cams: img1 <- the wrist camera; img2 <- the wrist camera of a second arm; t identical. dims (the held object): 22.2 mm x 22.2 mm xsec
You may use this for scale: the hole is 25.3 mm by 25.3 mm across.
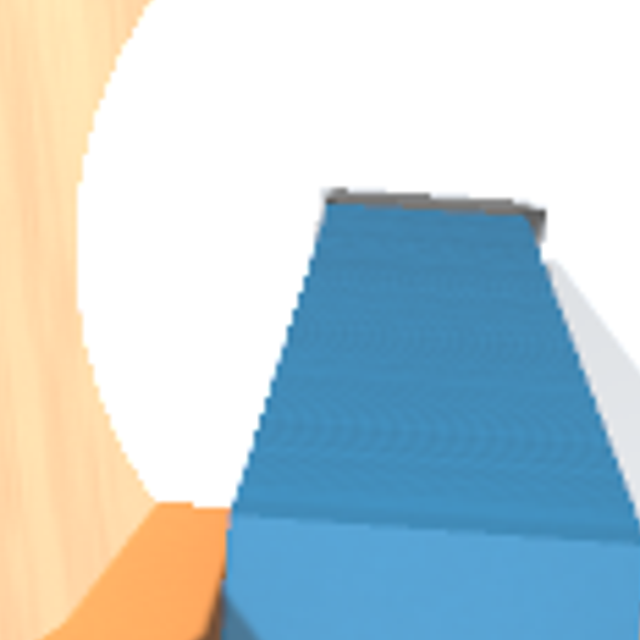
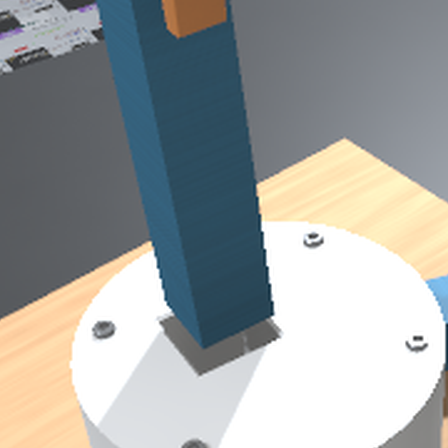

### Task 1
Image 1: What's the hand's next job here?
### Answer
Move the held object 1 mm right and 2 mm down in the image. Then push it straight in.

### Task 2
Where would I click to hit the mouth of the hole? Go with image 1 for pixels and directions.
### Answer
(429, 313)

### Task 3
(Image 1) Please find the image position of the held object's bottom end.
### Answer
(420, 307)

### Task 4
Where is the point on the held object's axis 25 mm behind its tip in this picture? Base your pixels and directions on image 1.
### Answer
(420, 361)

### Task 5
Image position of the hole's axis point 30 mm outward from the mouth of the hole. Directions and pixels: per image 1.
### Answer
(434, 368)

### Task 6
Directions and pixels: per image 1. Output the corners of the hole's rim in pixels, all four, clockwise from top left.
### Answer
(326, 196), (548, 211), (531, 428), (312, 413)

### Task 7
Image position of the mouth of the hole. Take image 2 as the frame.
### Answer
(219, 327)

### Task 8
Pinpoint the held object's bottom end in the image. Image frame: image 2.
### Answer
(219, 309)

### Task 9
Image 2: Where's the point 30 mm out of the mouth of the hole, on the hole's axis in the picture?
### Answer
(207, 243)

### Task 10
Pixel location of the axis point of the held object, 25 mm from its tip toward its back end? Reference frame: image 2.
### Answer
(206, 239)

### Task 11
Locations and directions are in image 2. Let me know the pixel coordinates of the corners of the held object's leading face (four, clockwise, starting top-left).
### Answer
(165, 303), (235, 271), (275, 315), (203, 349)

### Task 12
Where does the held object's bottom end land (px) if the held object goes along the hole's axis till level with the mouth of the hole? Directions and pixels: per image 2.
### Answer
(221, 322)

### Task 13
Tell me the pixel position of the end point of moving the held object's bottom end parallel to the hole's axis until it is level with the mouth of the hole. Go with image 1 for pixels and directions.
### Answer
(419, 299)
